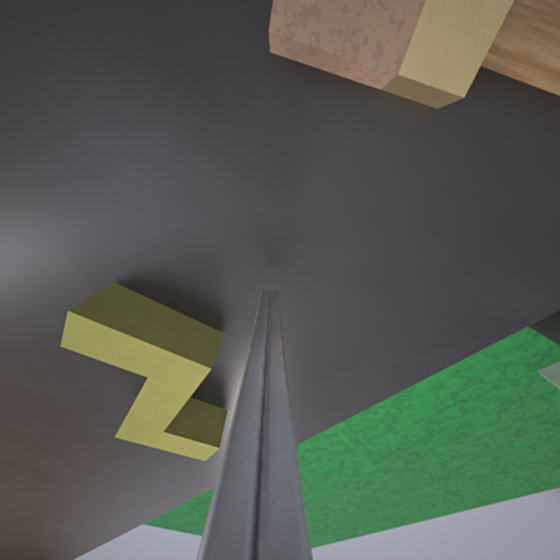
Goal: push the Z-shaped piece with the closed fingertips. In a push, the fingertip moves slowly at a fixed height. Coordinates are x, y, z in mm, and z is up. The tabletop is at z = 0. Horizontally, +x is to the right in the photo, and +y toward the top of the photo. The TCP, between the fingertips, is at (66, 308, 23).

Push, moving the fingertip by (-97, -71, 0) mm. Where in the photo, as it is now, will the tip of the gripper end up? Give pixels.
(126, 387)

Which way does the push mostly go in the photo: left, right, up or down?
left

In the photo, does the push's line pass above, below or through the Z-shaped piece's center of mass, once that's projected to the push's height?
Above it

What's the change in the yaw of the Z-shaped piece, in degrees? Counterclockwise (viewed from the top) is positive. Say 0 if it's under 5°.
21
